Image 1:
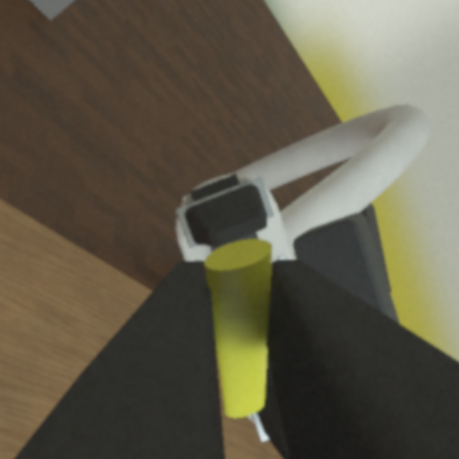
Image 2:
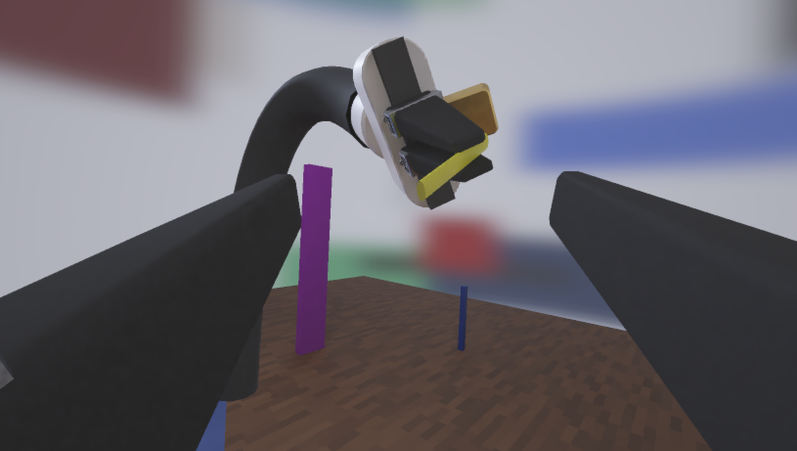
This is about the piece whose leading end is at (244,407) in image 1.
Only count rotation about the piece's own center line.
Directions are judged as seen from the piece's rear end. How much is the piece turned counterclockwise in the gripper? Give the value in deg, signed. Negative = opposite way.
15
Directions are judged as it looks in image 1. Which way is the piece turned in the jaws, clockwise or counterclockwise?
Counterclockwise
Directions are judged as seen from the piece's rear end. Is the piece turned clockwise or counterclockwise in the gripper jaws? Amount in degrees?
15 degrees counterclockwise
